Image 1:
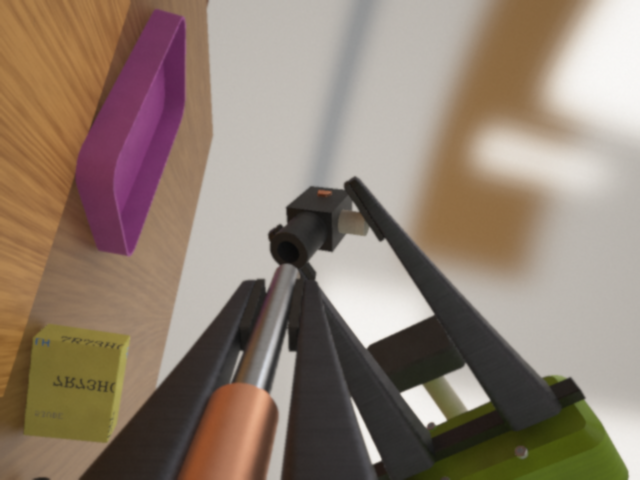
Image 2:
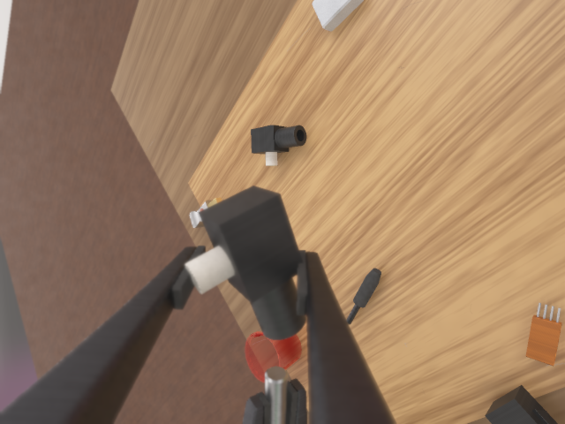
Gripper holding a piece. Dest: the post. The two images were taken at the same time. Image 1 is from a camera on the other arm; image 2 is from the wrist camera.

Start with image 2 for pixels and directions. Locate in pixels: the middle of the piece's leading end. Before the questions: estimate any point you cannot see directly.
[284, 323]

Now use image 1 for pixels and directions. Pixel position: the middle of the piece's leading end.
[288, 252]

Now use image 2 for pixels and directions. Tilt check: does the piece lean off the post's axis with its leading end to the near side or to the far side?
Far side

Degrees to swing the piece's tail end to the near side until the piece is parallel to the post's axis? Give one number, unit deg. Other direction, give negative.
-4

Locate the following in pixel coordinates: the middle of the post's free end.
[276, 373]

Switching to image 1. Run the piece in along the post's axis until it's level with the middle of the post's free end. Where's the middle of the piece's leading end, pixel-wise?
[279, 275]

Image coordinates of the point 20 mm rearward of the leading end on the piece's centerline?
[311, 227]

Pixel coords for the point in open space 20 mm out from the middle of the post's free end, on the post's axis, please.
[295, 250]

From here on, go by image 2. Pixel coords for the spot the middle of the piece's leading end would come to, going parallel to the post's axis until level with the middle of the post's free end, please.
[282, 371]

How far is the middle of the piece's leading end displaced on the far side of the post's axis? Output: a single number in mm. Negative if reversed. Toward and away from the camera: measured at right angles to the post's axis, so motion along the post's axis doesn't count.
0.9

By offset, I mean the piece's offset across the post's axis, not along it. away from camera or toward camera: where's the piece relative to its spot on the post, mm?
away from camera, 0.9 mm

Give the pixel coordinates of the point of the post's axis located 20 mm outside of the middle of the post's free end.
[277, 321]

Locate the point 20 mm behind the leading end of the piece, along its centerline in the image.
[264, 271]

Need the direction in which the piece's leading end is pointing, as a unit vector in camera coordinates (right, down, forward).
[0.30, 0.88, 0.38]

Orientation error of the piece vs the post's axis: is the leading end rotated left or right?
Right

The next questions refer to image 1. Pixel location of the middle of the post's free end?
[287, 275]
